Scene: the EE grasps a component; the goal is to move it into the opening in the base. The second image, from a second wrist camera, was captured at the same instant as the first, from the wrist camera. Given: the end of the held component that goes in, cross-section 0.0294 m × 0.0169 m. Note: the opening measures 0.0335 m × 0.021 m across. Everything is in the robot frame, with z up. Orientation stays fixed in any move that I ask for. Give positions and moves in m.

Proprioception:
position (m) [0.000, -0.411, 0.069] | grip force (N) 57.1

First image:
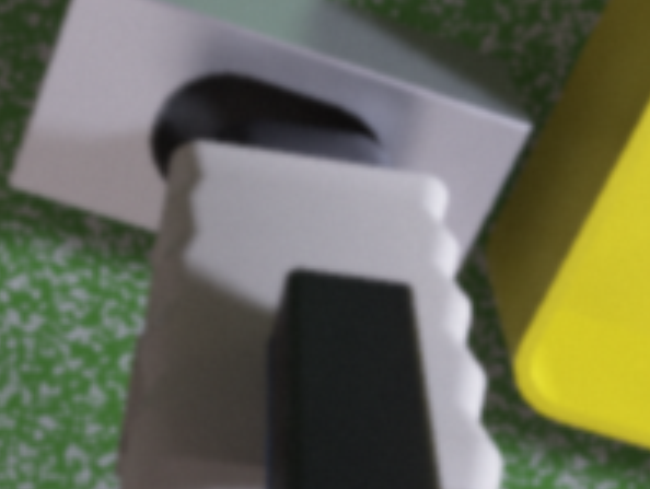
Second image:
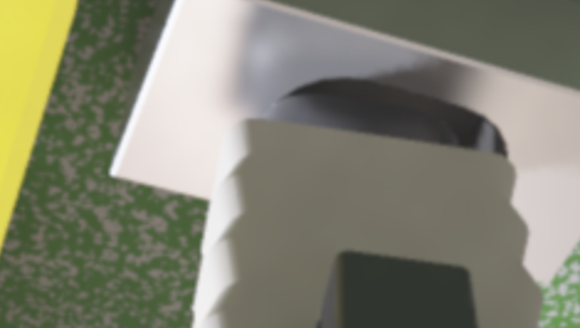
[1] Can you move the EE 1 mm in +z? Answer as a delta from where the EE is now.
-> [0.000, 0.000, 0.001]
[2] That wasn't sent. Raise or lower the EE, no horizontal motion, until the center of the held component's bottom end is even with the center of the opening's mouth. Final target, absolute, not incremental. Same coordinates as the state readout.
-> [0.000, -0.411, 0.068]
